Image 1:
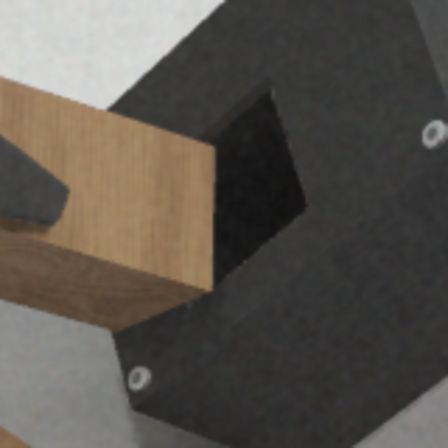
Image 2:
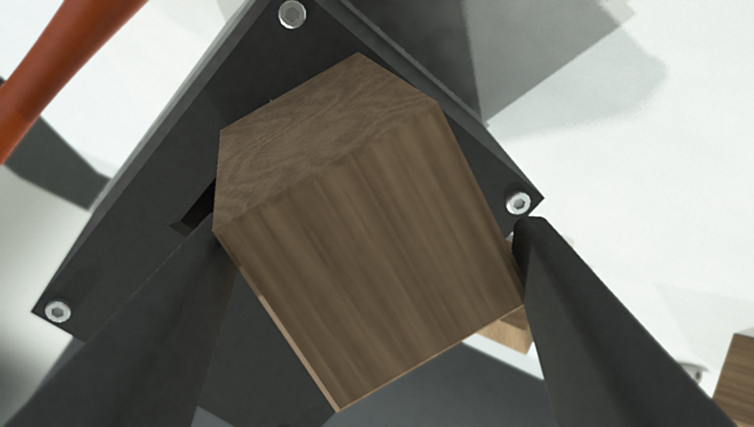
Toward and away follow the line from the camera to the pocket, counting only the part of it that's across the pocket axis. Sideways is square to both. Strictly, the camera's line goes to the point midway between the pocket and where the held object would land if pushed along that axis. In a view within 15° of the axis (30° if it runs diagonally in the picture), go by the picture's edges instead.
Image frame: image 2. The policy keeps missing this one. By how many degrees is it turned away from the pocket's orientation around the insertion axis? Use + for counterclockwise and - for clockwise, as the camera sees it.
-22.0°
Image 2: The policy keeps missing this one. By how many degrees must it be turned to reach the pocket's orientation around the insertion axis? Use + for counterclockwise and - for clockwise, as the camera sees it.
22.0°
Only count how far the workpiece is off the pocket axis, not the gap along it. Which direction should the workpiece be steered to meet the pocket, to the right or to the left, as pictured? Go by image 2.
It should be steered to the left.
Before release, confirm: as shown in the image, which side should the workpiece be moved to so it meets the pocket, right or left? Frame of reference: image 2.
Left
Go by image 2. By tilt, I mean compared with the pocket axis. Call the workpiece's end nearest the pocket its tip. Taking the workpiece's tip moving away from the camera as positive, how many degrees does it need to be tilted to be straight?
-5.1°
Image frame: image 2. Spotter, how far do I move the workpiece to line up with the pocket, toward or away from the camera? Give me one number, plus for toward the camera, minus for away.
-16 mm
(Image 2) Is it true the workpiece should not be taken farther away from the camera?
No
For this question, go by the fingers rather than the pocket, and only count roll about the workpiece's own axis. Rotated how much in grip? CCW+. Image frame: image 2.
+28.5°
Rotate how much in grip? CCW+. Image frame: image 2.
-28.5°
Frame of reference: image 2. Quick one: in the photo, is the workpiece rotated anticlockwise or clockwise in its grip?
It's rotated anticlockwise in its grip.
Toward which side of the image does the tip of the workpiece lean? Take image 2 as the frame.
Left
